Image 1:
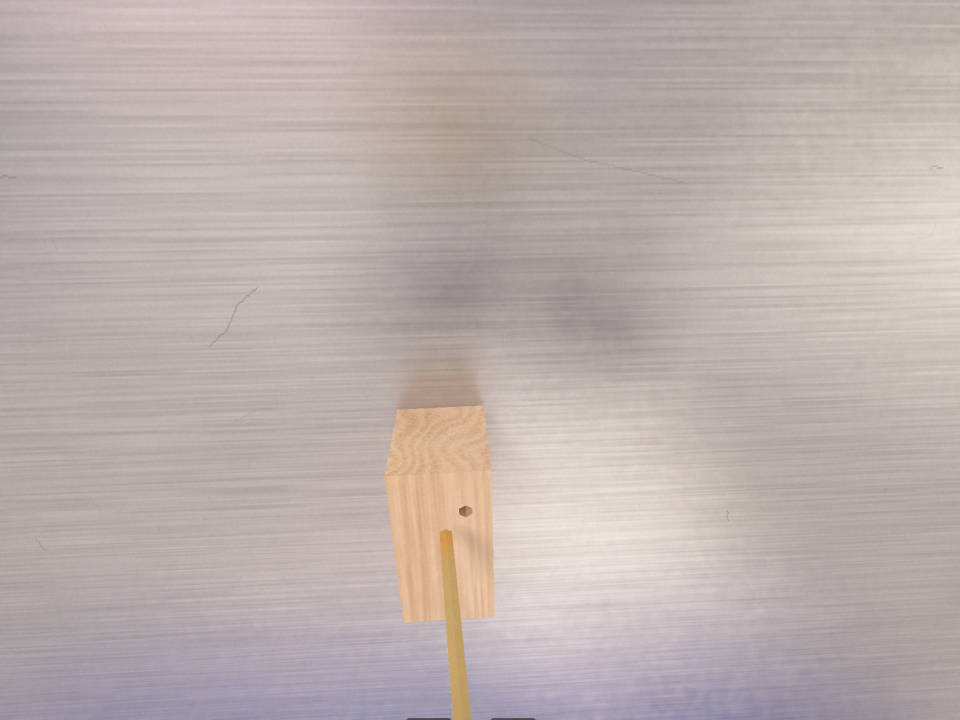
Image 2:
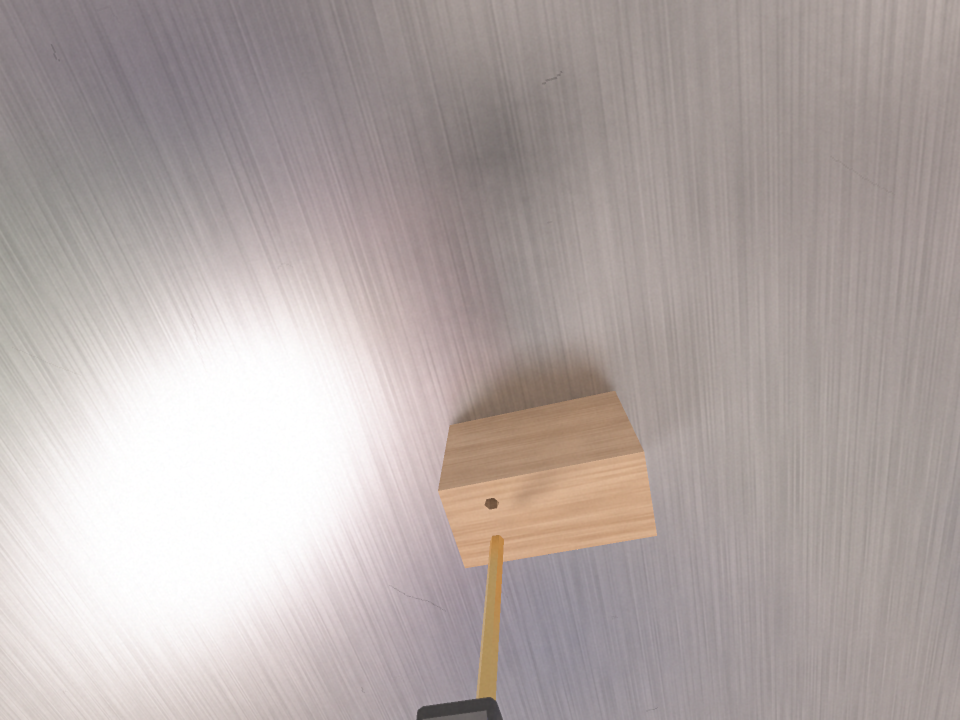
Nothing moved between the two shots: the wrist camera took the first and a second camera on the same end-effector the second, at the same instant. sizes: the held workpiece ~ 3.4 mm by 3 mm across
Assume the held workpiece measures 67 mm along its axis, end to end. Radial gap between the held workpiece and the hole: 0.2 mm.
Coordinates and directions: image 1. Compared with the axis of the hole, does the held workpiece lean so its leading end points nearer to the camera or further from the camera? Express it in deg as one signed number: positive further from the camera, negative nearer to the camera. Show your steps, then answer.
Leading end at [445, 534]
30 mm back along its center line: [455, 646]
If it were straight, that would be at [444, 651]
The difference has a component of 3.3 px nearer to the camera
At about 3.61 px/mm, that's 3.3 / 3.61 = 0.9 mm
Its rear end leans asin(0.9 / 30) = 2° that way, so its leading end points further from the camera
Final answer: 2

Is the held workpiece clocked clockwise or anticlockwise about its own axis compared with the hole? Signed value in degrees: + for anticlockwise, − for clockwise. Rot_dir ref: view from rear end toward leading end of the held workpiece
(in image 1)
-2

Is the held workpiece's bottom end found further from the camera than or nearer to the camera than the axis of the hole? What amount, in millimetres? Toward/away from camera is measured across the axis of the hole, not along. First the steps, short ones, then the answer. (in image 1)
Image 1: leading end at [445, 534], hole at [465, 511]
Image 2: leading end at [497, 539], hole at [491, 503]
Let g be the gap along the axis, d the offset away from image 1's camera, and s the offset to the right in image 1
s ≈ -5.0 mm
In image 1 it looks 5.0 mm out along the axis: 0.66 g + 0.75 d + 0.02 s = 5.0
In image 2 it looks 1.5 mm across the axis (right is positive): 0.98 d - 0.22 s = 1.5
Solving: g = 7.3 mm, d = 0.4 mm
Final answer: further, 0.4 mm

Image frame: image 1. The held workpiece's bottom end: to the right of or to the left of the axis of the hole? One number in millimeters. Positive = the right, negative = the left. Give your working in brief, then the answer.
Leading end at [445, 534], hole at [465, 511]
Gap along the axis ≈ 7.3 mm
Pushed straight in, it lands at [446, 513]
Its miss has a component of 19.8 px to the left
Scale that way ≈ 3.93 px/mm
Offset = 19.8 / 3.93 = 5.0 mm
Final answer: -5.0

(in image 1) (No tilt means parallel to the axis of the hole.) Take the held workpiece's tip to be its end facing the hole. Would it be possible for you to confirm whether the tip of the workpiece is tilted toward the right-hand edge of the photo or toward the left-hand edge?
It is tilted toward the left-hand edge.
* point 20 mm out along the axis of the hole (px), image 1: [468, 574]
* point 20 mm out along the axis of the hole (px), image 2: [490, 564]
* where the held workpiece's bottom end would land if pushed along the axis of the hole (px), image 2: [497, 519]
